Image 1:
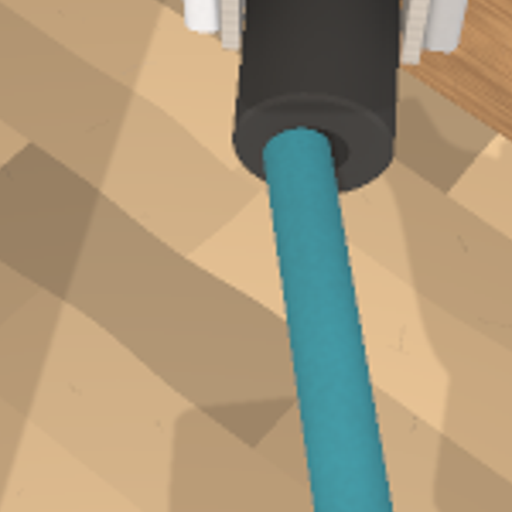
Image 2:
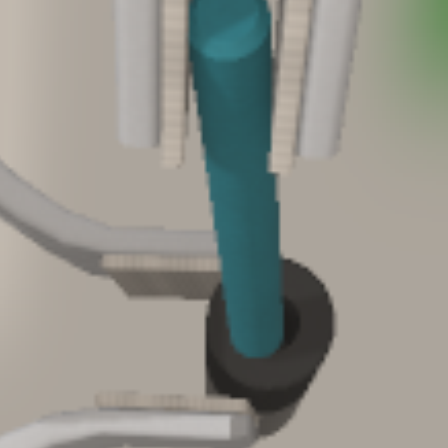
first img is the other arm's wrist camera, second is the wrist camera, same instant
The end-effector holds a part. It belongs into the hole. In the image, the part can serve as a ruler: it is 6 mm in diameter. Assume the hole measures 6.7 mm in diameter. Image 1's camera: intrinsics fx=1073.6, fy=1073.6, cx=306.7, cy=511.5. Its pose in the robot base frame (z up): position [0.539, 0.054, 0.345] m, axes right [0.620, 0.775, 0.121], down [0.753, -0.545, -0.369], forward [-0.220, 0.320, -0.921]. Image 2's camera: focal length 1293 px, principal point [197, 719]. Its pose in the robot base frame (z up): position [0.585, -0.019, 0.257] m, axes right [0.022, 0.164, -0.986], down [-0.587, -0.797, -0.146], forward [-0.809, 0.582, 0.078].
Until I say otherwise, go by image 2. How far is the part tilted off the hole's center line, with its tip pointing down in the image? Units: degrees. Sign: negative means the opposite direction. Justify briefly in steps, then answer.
Tip at [257, 335]
50 mm back along its center line: [233, 79]
If it were straight, that would be at [285, 210]
The difference has a component of 135.6 px up in the image
At about 13.83 px/mm, that's 135.6 / 13.83 = 9.8 mm
Its back end leans asin(9.8 / 50) = 11° that way, so its tip points down in the image
=> 11
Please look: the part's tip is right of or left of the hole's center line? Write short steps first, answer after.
Tip at [257, 335], hole at [270, 322]
Gap along the axis ≈ 0.6 mm
Pushed straight in, it lands at [256, 336]
Its miss has a component of 13.7 px left
Scale that way ≈ 8.76 px/mm
Offset = 13.7 / 8.76 = 1.6 mm
=> left
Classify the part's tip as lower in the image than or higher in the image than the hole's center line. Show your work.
Tip at [257, 335], hole at [270, 322]
Gap along the axis ≈ 0.6 mm
Pushed straight in, it lands at [256, 336]
Its miss has a component of 13.6 px down in the image
Scale that way ≈ 8.99 px/mm
Offset = 13.6 / 8.99 = 1.5 mm
=> lower
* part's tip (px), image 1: [295, 145]
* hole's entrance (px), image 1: [313, 150]
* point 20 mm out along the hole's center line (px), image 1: [298, 350]
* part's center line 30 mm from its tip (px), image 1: [343, 445]
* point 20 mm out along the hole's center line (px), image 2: [281, 282]
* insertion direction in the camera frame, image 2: [0.00, -0.11, 0.99]
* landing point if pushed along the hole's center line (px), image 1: [295, 139]
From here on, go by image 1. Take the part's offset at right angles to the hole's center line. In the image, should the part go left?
No
